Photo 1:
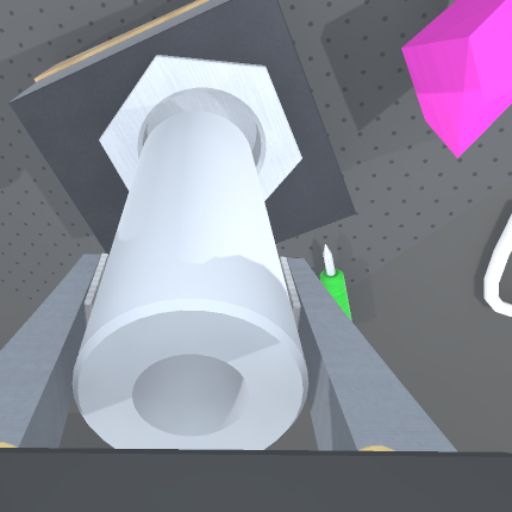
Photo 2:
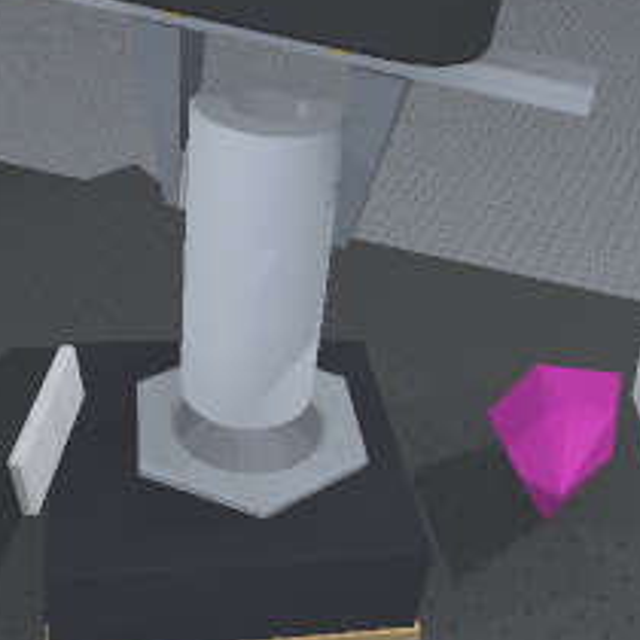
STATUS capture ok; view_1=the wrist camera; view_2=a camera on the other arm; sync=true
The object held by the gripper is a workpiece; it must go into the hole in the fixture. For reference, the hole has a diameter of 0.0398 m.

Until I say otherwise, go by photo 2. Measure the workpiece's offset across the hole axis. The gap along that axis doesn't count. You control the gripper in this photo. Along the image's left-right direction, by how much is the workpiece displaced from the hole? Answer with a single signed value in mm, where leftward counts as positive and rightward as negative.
+2 mm
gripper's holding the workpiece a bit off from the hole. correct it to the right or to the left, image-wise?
to the right
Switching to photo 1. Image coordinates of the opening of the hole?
(201, 149)
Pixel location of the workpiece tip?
(196, 164)
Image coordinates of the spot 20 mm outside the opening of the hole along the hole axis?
(201, 177)
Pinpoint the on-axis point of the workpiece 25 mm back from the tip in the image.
(195, 206)
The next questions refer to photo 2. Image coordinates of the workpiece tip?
(247, 385)
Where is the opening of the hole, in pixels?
(250, 418)
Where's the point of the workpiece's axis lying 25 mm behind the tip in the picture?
(253, 307)
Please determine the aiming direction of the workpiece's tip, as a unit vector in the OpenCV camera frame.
[-0.13, 0.81, 0.58]
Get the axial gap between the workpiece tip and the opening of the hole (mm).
11 mm
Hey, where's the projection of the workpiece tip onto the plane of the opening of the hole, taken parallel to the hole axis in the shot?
(244, 417)
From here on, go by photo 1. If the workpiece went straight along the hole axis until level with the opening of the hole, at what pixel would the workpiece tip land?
(197, 149)
